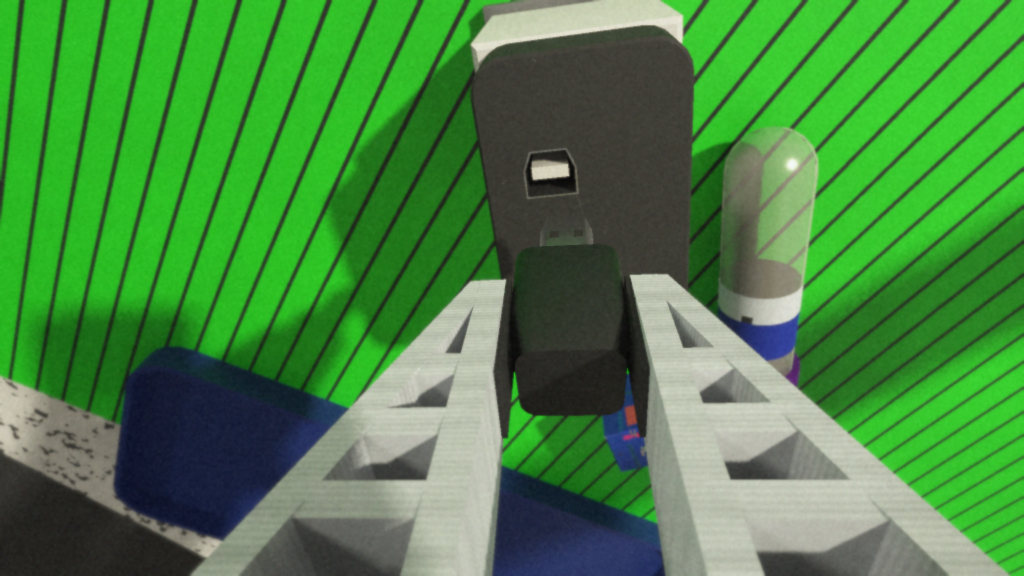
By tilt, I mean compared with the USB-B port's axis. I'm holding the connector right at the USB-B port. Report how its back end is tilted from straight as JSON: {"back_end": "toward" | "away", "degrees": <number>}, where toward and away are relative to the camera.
{"back_end": "away", "degrees": 5.3}
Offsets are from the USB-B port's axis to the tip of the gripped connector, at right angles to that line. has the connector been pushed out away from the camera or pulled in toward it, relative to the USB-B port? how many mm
pushed out away from the camera, 4.4 mm
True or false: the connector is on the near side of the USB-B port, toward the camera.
False
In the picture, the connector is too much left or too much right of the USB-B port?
Too much right
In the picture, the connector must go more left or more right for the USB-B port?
More left
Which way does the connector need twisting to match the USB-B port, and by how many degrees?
Counterclockwise, 3.1°
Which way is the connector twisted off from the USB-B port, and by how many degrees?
Clockwise, 3.1°
